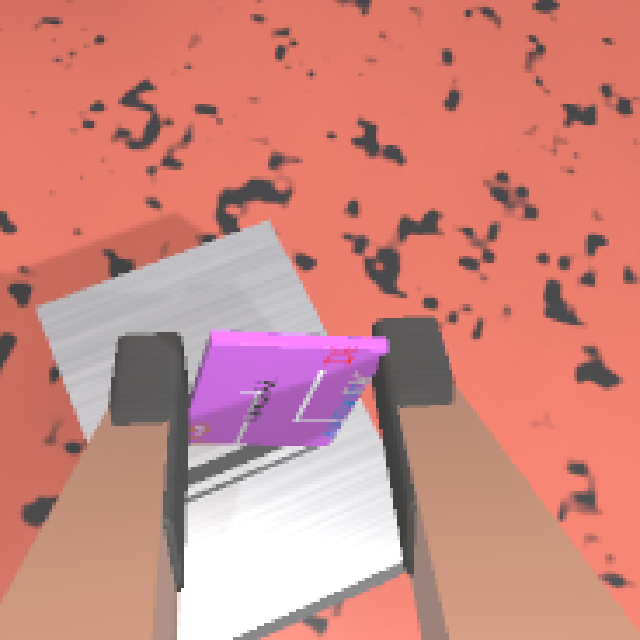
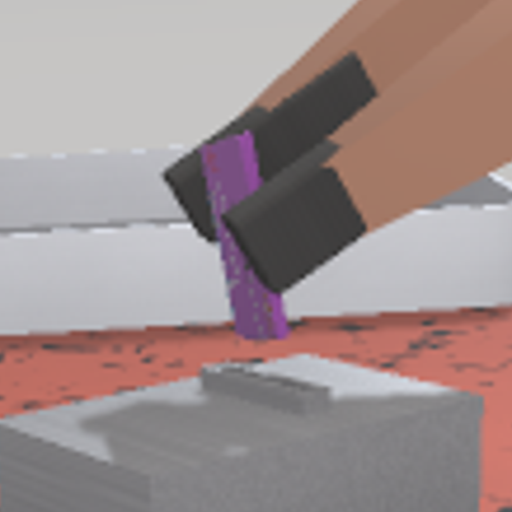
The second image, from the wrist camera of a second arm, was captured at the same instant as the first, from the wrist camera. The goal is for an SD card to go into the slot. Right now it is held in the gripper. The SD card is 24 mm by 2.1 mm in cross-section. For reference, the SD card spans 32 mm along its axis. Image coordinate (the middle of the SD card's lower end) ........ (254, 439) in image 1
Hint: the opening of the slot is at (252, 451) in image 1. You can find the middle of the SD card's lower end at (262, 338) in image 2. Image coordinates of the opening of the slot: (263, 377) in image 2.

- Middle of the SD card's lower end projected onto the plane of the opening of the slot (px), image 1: (253, 451)
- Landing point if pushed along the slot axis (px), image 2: (263, 376)

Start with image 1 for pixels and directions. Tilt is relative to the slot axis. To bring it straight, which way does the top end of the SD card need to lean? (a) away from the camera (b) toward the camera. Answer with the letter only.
b

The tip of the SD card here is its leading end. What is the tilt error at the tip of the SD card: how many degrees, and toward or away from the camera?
8° toward the camera
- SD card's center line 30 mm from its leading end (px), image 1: (298, 347)
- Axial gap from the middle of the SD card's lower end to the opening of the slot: 7 mm

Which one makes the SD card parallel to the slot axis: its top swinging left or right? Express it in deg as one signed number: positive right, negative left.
-9

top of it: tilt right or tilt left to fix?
left
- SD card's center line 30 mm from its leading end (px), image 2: (227, 153)

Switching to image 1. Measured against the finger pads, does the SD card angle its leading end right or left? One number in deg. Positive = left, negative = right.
14
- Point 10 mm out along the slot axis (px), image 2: (262, 317)
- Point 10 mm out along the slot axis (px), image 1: (254, 433)

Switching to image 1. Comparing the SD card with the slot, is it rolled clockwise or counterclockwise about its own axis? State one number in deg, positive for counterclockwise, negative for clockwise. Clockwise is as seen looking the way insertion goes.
-21

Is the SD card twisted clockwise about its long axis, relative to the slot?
Yes
